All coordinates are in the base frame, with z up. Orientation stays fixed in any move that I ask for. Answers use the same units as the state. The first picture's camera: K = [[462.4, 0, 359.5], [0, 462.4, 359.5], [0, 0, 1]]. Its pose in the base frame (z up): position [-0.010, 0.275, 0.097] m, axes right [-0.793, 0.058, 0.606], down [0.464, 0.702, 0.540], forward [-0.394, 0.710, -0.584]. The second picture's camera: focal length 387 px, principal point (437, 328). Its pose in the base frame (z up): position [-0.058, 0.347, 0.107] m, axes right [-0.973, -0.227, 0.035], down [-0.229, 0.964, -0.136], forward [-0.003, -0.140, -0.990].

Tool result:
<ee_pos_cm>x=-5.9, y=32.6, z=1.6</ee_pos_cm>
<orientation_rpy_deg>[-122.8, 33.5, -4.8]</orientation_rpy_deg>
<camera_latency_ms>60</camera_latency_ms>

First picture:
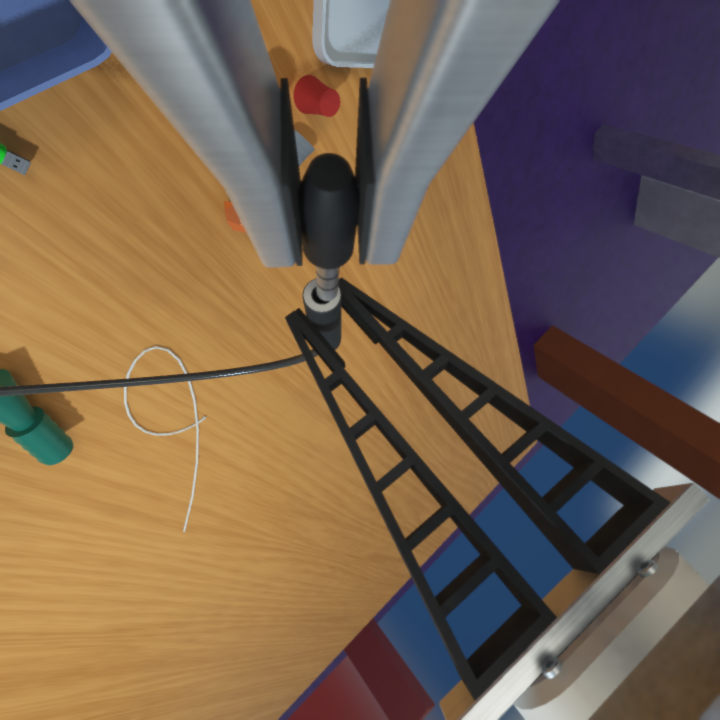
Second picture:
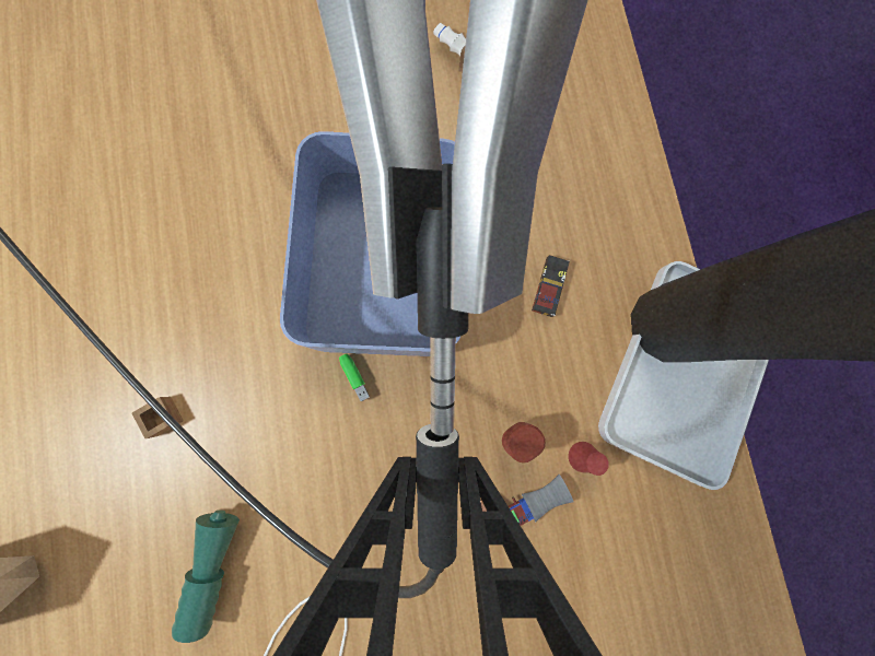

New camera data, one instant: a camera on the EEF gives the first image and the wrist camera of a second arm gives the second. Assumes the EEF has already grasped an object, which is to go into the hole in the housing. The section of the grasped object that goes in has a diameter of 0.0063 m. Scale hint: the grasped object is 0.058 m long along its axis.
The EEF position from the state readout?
x=-5.9, y=32.6, z=1.6
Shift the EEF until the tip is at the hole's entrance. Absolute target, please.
x=-5.8, y=32.7, z=1.4
